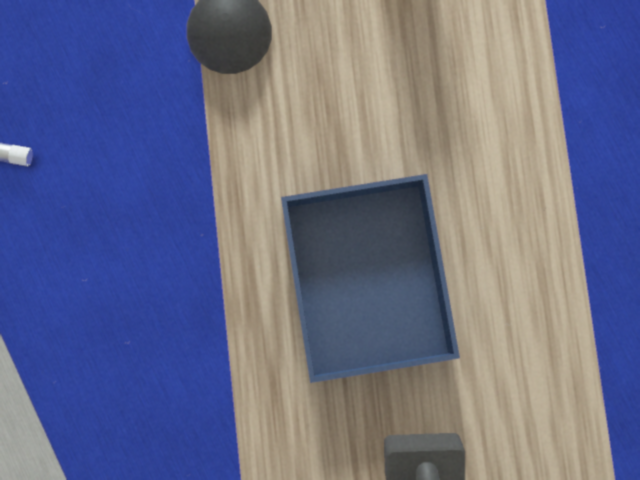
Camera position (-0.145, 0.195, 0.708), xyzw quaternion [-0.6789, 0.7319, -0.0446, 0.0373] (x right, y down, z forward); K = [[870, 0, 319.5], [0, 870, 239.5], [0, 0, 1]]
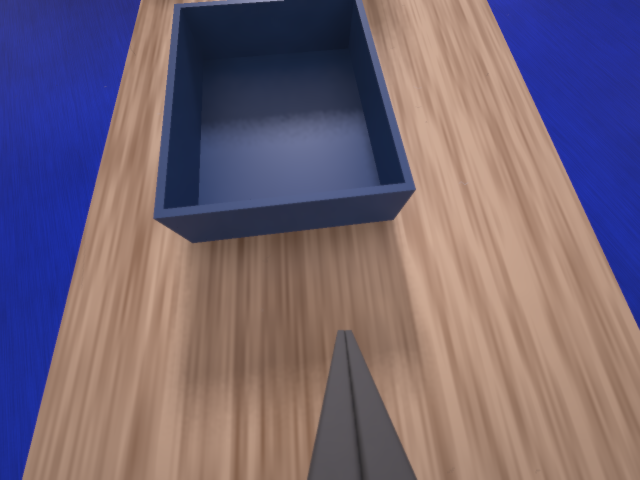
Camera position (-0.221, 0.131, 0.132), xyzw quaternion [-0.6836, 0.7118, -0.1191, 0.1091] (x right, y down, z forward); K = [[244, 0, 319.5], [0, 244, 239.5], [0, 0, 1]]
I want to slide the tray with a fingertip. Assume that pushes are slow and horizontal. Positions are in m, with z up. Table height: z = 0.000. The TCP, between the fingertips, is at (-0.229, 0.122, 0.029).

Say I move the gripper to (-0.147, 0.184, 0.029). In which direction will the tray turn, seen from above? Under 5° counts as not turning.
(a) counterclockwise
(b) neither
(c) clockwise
c
